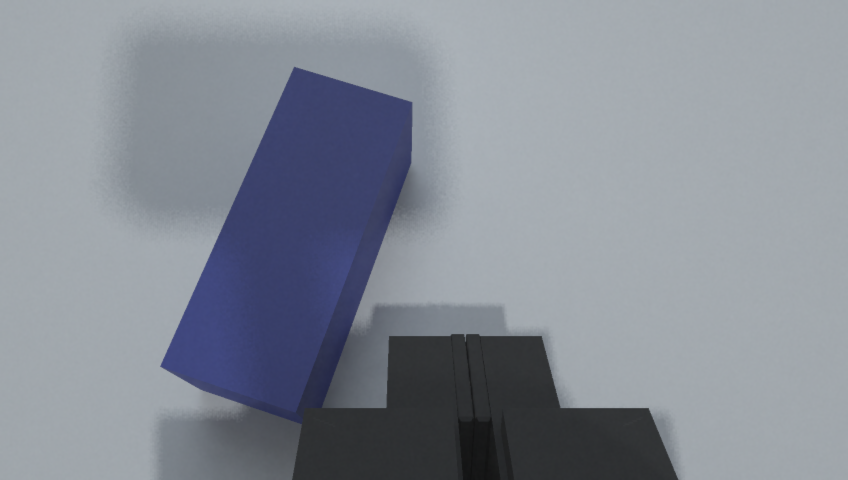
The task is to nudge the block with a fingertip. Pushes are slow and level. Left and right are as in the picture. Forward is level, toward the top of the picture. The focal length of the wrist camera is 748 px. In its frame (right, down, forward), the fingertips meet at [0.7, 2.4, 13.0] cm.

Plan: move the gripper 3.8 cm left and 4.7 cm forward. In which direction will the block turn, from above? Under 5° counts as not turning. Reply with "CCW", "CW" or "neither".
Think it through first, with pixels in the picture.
The push goes from [462, 377] to [264, 134].
In the picture, it goes mostly up.
The center of mass is at [304, 249].
The push's line passes right of the center of mass.
Pushing up, right of the center of mass, turns it counterclockwise.
Answer: CCW
